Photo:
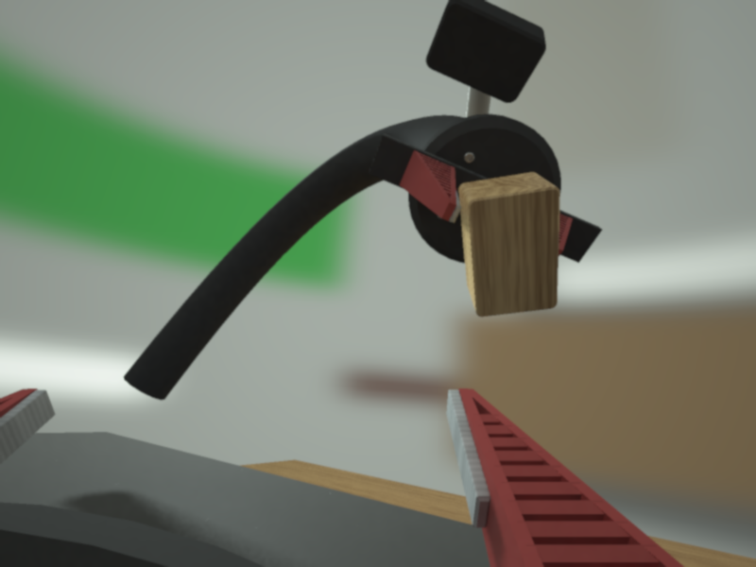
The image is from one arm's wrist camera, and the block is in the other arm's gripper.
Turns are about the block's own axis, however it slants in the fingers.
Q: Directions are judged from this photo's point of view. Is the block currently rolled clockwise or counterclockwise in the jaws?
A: Counterclockwise
